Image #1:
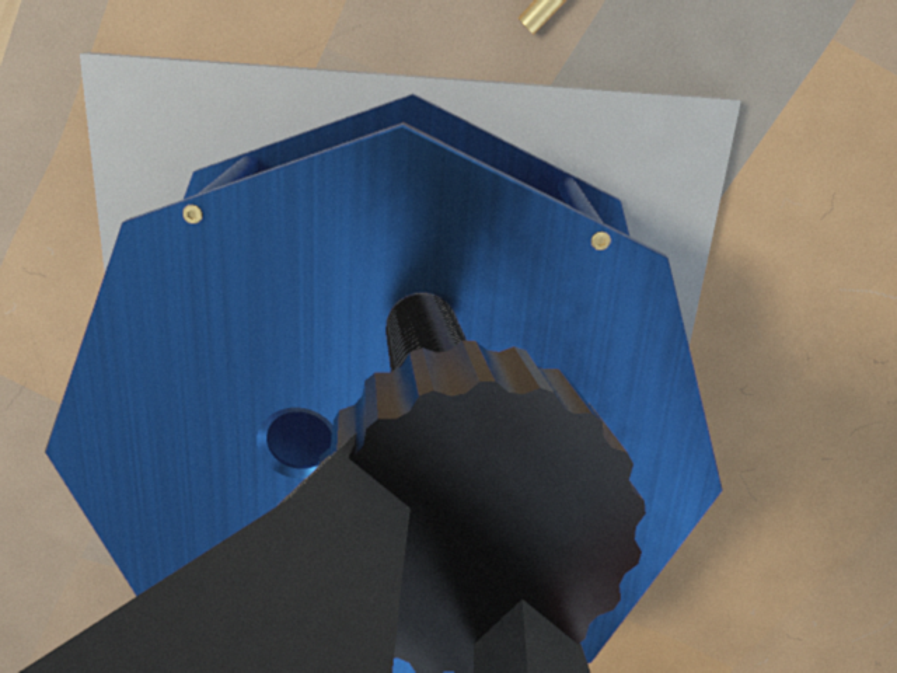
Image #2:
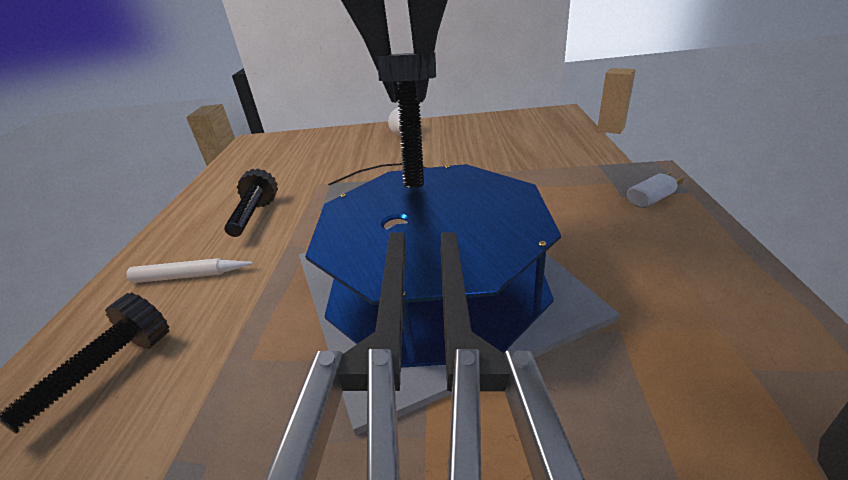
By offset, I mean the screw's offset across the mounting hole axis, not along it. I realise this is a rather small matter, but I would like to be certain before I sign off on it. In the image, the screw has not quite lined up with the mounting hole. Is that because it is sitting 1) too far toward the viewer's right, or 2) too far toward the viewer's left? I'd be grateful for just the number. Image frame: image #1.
1
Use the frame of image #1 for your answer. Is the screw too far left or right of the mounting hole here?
right
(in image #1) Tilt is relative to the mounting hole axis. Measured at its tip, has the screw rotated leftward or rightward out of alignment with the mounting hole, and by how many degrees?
Leftward, 5°
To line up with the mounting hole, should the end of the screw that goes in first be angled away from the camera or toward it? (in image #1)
toward
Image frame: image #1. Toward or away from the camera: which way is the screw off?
Toward the camera
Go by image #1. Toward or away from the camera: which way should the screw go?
Away from the camera
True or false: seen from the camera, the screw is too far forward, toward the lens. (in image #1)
True
